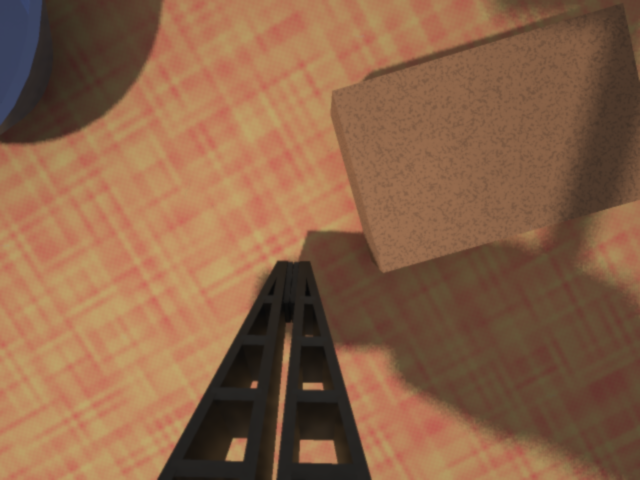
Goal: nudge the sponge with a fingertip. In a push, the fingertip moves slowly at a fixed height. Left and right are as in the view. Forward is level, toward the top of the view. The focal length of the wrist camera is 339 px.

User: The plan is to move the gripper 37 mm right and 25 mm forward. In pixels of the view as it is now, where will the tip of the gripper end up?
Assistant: (395, 204)

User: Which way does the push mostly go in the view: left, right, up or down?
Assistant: right

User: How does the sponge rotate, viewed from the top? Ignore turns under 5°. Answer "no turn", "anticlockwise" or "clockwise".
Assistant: no turn

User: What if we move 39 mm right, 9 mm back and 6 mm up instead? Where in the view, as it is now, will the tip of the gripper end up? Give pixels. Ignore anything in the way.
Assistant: (403, 299)

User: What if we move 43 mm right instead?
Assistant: (410, 272)

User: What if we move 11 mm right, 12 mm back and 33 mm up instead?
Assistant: (326, 336)
